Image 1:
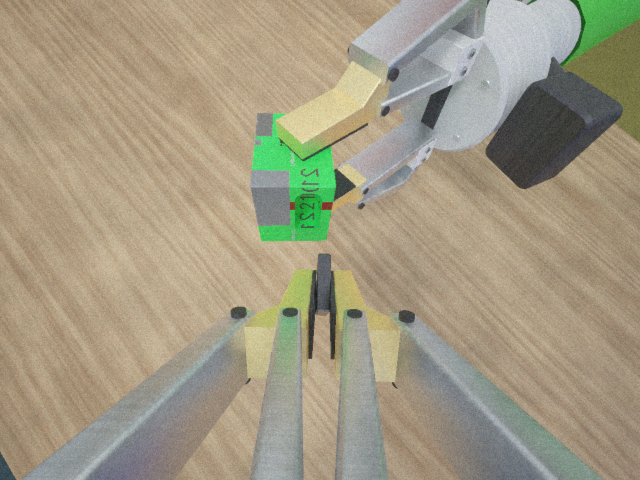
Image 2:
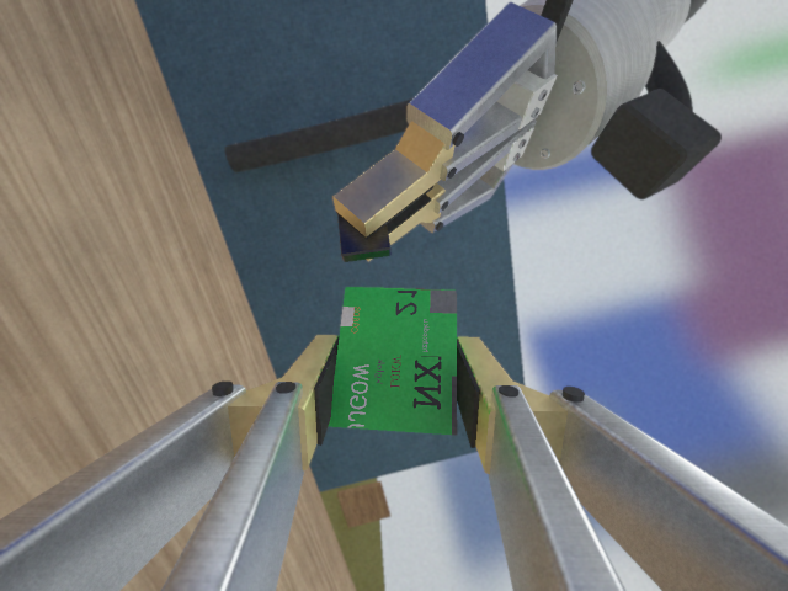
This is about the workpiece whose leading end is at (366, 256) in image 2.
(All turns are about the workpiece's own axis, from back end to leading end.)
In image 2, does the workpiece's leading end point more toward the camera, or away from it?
toward
